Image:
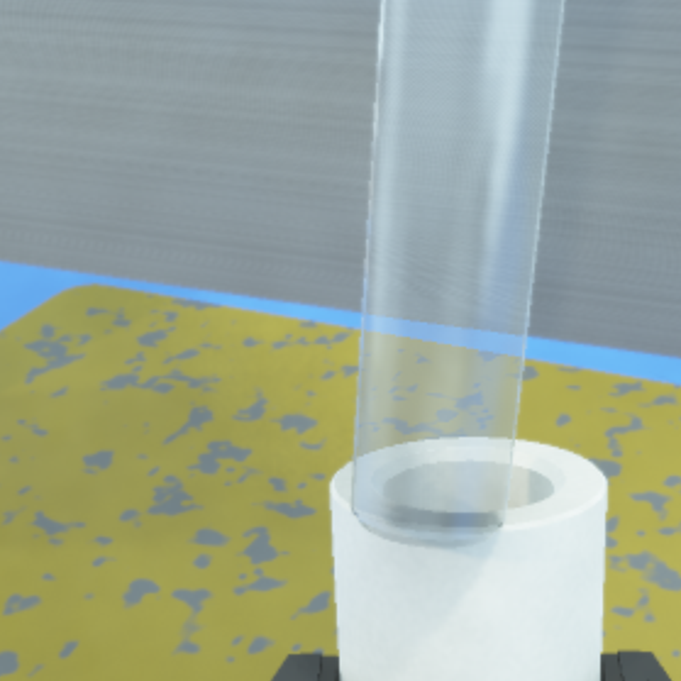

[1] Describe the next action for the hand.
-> Swing the held vial's tail end 6 degrees to the left, pivoting on its tip. Shift the held vial 3.8 mm to the right and 13.1 mm further from the camera. Then slide it straight in.
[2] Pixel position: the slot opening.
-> (468, 477)
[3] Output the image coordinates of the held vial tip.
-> (427, 520)
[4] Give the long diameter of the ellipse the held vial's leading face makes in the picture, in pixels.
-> 140 px
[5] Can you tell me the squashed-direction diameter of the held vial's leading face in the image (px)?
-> 51 px
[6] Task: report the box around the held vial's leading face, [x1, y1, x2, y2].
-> [357, 495, 497, 547]
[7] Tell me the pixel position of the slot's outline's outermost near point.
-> (470, 508)
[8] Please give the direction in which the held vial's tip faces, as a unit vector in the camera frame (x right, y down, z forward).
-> [-0.09, 0.93, 0.36]
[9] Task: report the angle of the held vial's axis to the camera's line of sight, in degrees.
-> 68 degrees
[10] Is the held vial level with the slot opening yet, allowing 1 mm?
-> yes
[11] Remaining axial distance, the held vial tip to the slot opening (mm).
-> 0.7 mm
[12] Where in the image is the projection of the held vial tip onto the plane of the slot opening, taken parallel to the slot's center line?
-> (427, 527)
